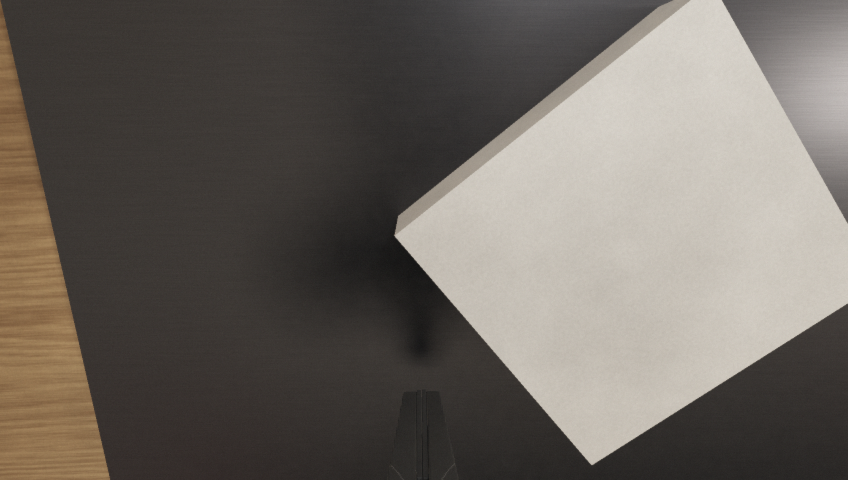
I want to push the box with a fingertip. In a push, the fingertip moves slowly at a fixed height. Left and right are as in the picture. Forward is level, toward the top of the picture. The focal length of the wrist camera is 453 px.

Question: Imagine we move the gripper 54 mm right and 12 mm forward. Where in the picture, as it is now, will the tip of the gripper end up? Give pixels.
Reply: (599, 362)

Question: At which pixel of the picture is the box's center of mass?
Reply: (623, 247)

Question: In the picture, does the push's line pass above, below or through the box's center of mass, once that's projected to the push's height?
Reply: Below it

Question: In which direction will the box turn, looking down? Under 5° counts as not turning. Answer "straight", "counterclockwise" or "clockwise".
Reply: counterclockwise
